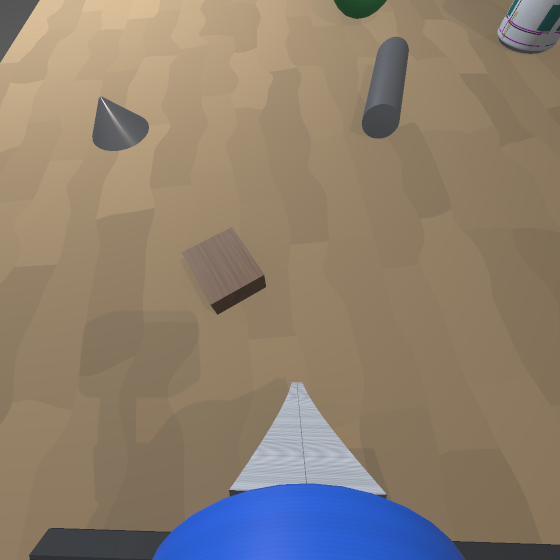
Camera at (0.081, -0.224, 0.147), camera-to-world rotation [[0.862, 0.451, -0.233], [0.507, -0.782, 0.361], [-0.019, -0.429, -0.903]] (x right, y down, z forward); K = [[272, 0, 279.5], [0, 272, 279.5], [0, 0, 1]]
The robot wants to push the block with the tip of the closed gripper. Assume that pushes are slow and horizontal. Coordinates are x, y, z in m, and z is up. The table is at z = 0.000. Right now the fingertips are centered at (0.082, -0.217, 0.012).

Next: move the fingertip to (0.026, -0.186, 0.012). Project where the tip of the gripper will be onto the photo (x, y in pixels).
(233, 286)

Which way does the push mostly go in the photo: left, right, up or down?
up

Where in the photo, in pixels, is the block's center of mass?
(224, 270)

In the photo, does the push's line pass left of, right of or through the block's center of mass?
Through it

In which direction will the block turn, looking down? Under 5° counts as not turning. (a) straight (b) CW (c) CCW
a

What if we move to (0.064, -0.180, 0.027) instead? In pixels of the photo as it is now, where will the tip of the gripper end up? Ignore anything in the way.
(300, 300)

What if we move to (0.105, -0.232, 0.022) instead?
(330, 466)
